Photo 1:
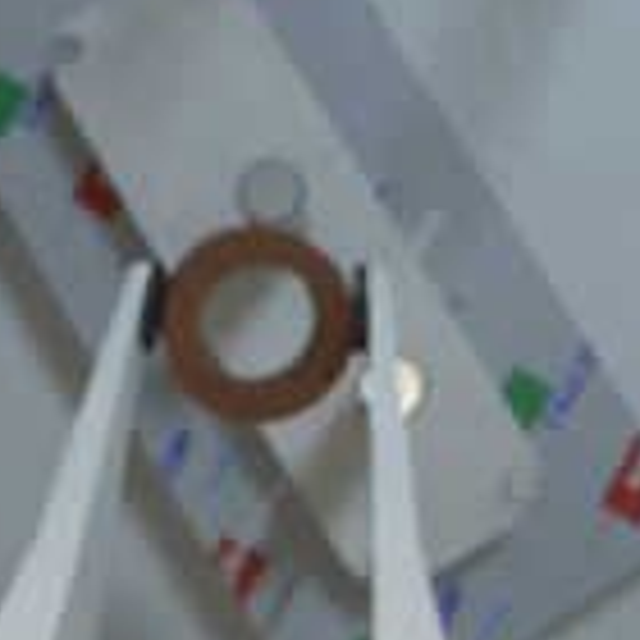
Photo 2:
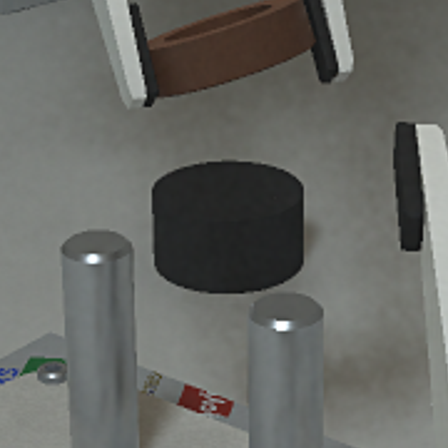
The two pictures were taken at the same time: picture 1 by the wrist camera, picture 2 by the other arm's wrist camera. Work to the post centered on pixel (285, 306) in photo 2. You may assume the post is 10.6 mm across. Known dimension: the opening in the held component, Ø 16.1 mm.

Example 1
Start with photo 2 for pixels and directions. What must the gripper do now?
Tilt the held component's tail end 17° right and 12° towards the camera, pivoting on its leading end. Move the held component 7 mm right and 21 mm towards the camera. Then guide it straight on.
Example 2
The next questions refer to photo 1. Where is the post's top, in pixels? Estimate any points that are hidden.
[270, 190]
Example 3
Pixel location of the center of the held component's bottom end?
[252, 318]
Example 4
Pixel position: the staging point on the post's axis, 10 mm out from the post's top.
[267, 177]
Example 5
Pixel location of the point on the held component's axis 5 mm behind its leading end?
[258, 325]
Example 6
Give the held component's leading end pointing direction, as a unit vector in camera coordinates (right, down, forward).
[-0.23, -0.20, 0.95]
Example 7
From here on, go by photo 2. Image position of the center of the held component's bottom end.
[233, 69]
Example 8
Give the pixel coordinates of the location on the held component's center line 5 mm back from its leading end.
[222, 36]
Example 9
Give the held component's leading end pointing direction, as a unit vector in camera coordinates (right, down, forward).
[0.30, 0.93, 0.19]
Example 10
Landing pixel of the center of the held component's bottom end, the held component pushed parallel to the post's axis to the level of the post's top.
[235, 242]
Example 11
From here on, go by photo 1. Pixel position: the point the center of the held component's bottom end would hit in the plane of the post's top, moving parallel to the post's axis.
[264, 336]
